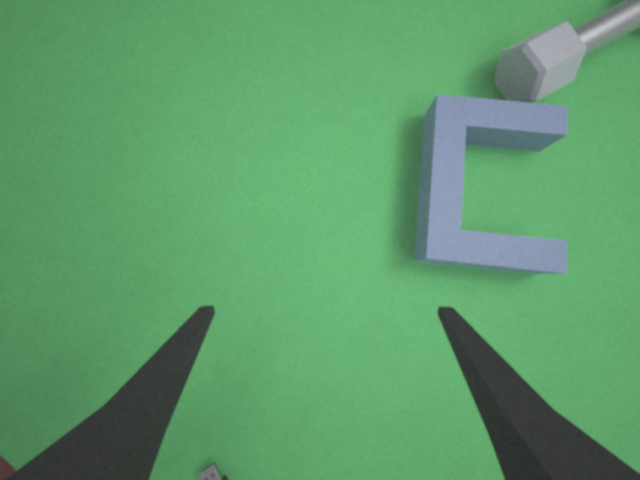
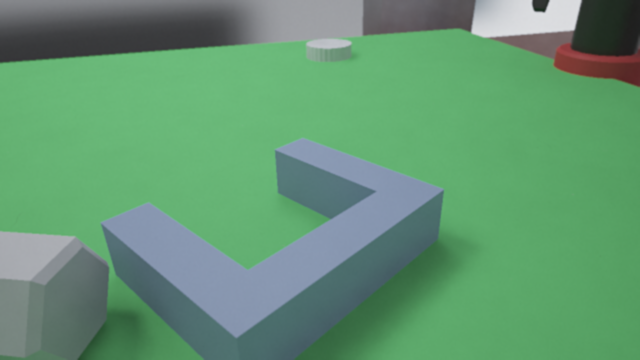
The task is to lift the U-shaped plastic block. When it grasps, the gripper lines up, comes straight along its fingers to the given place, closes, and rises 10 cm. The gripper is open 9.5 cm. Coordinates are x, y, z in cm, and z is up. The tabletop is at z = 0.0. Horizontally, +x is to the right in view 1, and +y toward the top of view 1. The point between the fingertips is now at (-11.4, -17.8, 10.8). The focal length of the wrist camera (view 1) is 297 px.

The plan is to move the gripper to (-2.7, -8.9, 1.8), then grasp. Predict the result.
It's held firmly, and lifts cleanly.

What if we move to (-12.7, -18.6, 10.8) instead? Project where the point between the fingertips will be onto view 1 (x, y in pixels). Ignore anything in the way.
(295, 327)

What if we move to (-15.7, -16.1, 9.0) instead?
(238, 269)
